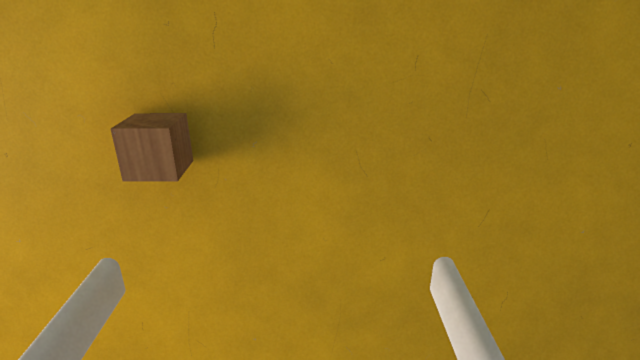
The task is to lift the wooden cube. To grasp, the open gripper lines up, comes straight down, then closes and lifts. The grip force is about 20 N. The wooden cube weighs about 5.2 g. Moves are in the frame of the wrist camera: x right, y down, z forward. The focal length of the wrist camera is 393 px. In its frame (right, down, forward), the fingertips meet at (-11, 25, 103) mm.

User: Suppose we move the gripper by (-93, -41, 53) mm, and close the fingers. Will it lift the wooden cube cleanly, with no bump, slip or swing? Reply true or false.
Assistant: false

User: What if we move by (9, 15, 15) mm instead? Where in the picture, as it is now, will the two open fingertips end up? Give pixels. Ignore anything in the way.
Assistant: (179, 313) and (448, 312)

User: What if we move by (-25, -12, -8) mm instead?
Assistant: (5, 234) and (340, 233)

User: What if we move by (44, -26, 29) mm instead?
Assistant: (298, 177) and (537, 177)

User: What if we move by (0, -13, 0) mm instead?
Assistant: (123, 227) and (431, 226)

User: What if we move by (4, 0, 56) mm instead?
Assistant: (201, 242) and (401, 242)
